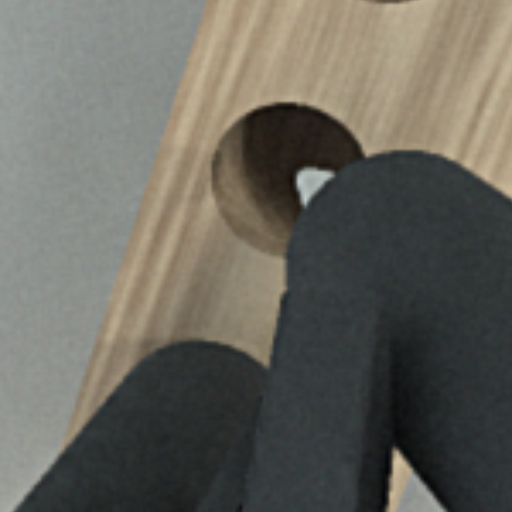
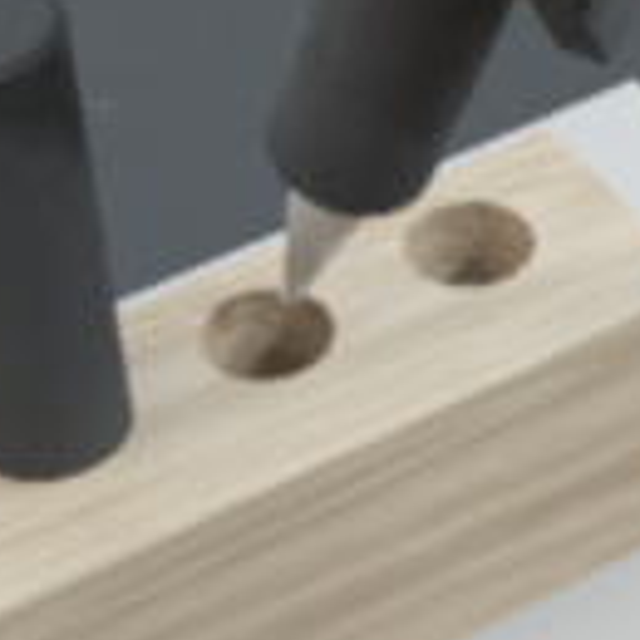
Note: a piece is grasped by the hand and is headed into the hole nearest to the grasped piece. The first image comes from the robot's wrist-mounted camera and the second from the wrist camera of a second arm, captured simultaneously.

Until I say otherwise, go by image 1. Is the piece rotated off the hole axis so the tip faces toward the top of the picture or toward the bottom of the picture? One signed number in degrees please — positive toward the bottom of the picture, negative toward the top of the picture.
-1.5

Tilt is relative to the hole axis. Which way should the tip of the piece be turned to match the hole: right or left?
Right

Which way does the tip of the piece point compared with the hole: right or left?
Left

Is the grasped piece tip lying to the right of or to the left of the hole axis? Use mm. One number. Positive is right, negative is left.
2.8

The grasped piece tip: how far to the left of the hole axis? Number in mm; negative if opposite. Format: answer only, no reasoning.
-2.8

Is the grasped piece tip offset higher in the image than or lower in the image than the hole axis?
higher

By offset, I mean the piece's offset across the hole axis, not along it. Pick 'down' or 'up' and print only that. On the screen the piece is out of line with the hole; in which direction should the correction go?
down
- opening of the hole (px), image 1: x=291, y=182
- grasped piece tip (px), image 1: x=308, y=180
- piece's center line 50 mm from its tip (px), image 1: x=489, y=346
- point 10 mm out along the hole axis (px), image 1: x=271, y=205
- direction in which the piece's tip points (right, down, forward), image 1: [-0.40, -0.31, 0.86]
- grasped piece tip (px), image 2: x=290, y=295
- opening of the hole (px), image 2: x=267, y=333
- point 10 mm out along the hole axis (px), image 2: x=258, y=266
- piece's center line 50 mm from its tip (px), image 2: x=400, y=22
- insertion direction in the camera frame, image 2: [0.06, 0.75, 0.65]
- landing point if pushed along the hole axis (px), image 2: x=294, y=335
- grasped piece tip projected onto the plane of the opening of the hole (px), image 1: x=319, y=166
